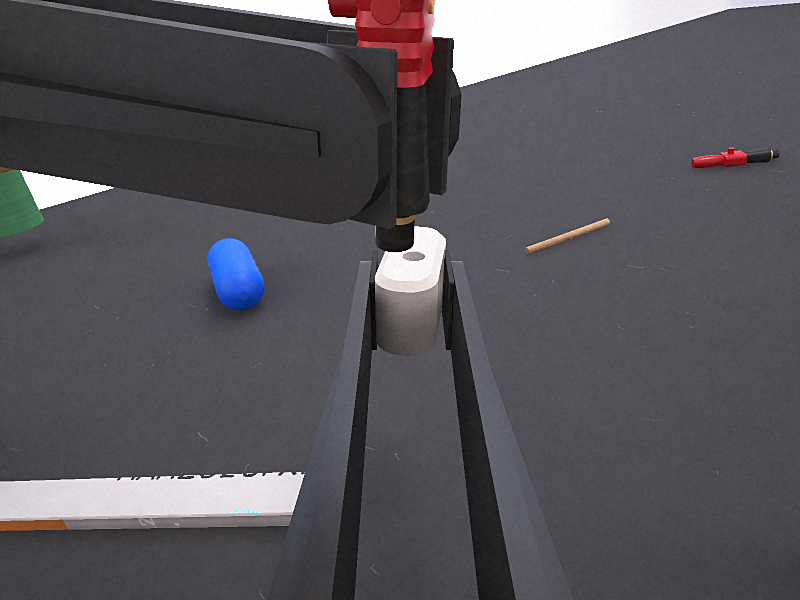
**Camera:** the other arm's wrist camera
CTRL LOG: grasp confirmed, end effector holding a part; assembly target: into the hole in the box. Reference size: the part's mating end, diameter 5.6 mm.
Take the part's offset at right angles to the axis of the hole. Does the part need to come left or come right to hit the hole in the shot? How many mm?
Right, 3.6 mm

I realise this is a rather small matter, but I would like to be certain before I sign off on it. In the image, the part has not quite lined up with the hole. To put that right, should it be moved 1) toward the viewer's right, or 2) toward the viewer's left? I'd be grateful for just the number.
1

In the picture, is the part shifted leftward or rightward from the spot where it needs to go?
It's shifted leftward.

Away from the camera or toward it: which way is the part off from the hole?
toward

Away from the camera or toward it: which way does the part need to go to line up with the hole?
away

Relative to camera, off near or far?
Near
